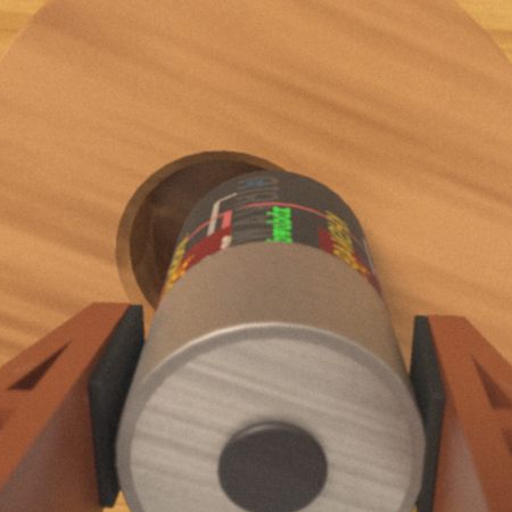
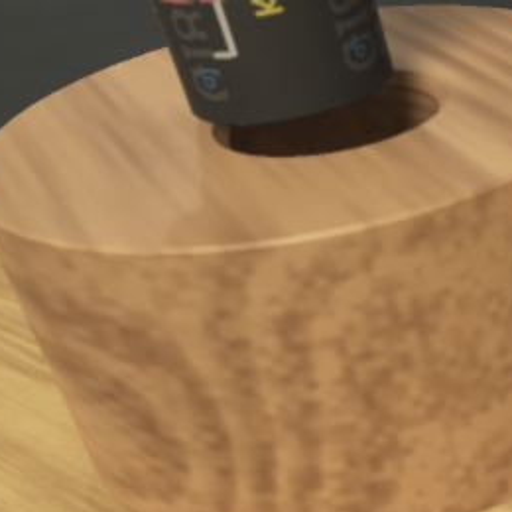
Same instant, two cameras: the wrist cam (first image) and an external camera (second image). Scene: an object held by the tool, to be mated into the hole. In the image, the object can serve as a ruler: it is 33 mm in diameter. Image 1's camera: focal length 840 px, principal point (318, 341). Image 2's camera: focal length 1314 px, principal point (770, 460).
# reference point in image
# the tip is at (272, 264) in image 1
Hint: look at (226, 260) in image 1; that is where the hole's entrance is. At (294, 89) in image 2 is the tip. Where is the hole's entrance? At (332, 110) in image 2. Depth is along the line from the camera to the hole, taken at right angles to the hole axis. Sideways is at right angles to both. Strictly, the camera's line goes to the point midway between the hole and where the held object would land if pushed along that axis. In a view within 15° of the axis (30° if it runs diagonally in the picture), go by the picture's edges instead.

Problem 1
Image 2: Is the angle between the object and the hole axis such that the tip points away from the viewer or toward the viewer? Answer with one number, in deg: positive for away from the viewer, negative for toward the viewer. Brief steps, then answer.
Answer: If it were straight, the object would be seen about 72° from end-on
It's seen about 74° from end-on
Its tail end leans 74 - 72 = 2° away from the viewer, so its tip points toward the viewer
Answer: -2
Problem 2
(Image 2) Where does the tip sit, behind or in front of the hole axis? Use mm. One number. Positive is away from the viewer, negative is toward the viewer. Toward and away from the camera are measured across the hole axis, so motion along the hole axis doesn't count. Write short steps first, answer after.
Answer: Image 2: tip at (294, 89), hole at (332, 110)
Image 1: tip at (272, 264), hole at (226, 260)
Let g be the gap along the axis, d the offset away from image 2's camera, and s the offset to the right in image 2
s ≈ -4.9 mm
In image 2 it looks 4.3 mm out along the axis: 0.95 g + 0.32 d = 4.3
In image 1 it looks 7.9 mm across the axis (right is positive): 0.94 d - 0.34 s = 7.9
Solving: g = 2.3 mm, d = 6.6 mm
Answer: 6.6
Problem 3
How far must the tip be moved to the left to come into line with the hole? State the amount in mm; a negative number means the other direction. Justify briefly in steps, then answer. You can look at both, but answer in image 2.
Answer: Tip at (294, 89), hole at (332, 110)
Gap along the axis ≈ 2.3 mm
Pushed straight in, it lands at (298, 102)
Its miss has a component of 30.8 px to the left
Scale that way ≈ 6.27 px/mm
Offset = 30.8 / 6.27 = 4.9 mm
Answer: -4.9
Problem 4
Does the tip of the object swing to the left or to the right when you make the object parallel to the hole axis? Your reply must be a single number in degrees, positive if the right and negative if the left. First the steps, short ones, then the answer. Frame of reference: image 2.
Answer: Tip at (294, 89)
10 mm back along its center line: (275, 29)
If it were straight, that would be at (277, 29)
The difference has a component of 1.7 px to the left
At about 6.45 px/mm, that's 1.7 / 6.45 = 0.3 mm
Its tail end leans asin(0.3 / 10) = 2° that way, so its tip points to the right
Answer: -2
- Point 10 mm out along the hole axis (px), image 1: (220, 281)
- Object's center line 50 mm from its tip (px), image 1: (272, 413)
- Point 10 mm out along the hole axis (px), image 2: (315, 49)
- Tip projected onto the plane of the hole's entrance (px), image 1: (273, 260)
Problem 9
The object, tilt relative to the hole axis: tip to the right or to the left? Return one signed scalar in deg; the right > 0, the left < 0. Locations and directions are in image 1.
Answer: -2
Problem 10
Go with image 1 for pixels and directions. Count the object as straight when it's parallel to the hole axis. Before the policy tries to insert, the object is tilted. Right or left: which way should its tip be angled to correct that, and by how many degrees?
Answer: Right, 2 degrees
